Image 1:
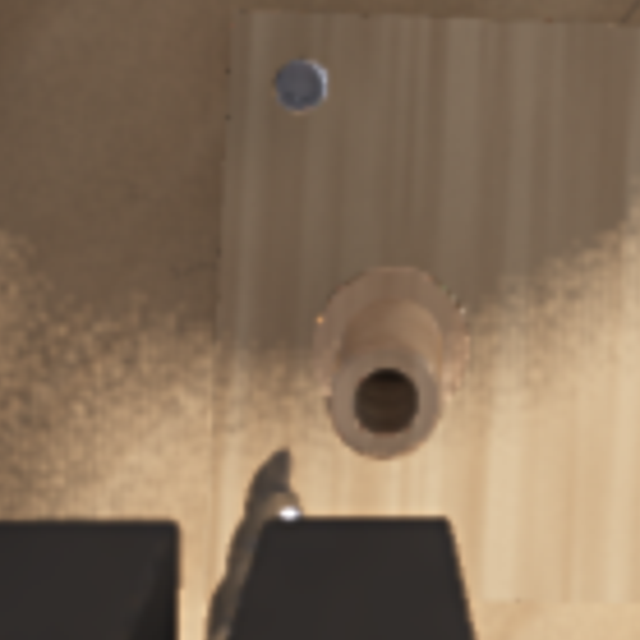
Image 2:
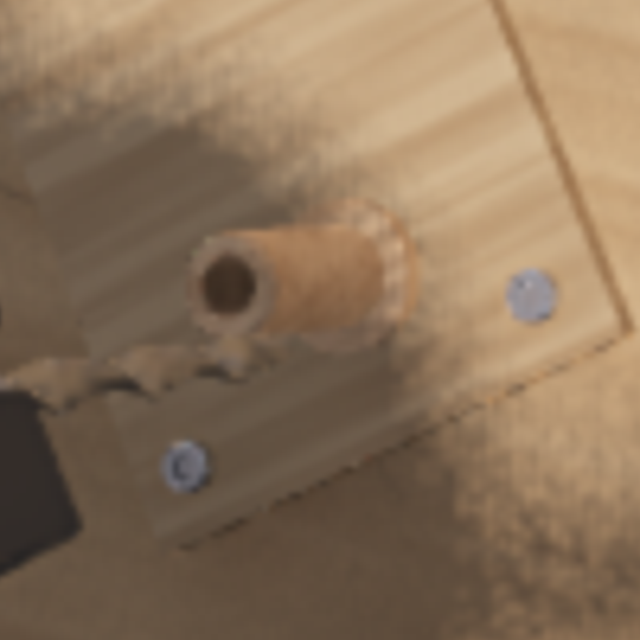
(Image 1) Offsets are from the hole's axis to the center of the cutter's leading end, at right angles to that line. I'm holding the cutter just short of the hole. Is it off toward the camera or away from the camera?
It's off away from the camera.
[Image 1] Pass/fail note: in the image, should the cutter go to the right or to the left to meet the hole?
To the right
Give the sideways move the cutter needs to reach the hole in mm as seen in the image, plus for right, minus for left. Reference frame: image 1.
+5.9 mm
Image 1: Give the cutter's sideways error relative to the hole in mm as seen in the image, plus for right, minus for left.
-5.9 mm
